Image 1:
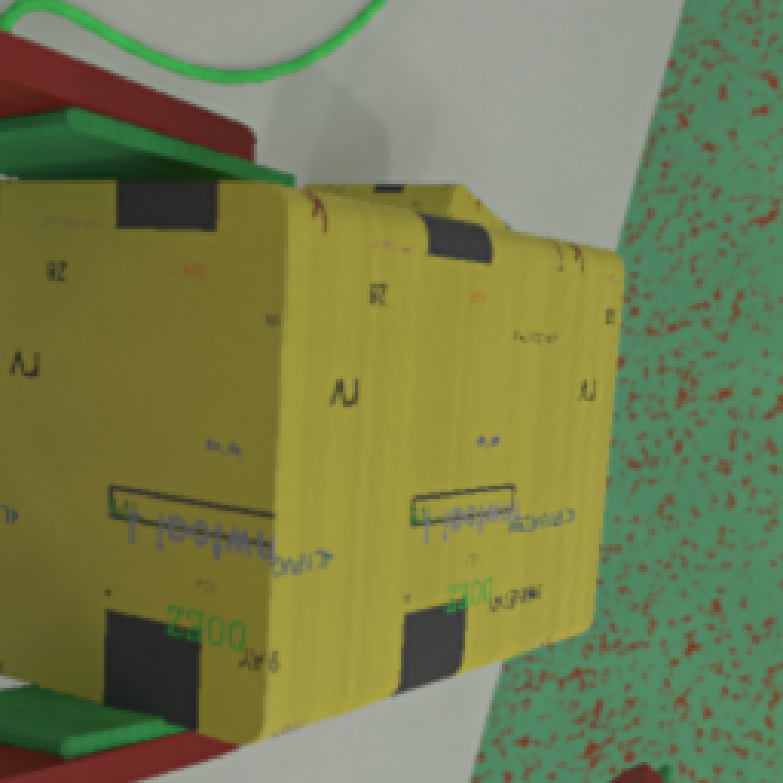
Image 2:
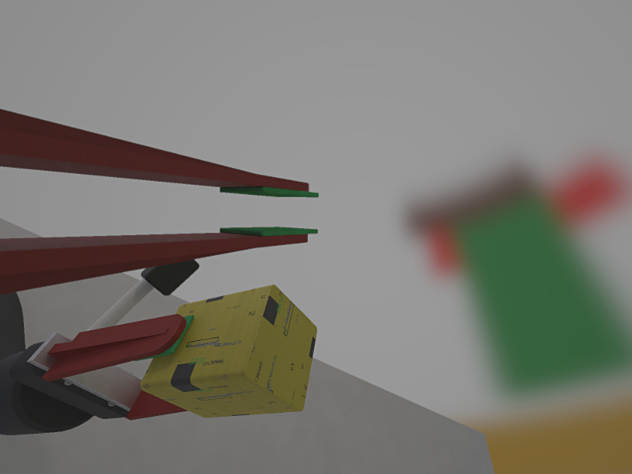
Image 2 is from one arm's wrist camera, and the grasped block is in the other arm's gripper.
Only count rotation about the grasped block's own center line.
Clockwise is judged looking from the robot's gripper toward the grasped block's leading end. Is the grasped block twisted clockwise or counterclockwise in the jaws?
clockwise
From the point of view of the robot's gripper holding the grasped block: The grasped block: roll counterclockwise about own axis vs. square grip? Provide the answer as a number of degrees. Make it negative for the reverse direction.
-5
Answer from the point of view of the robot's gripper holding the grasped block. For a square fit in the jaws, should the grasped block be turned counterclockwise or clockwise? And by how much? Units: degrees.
counterclockwise, 5°
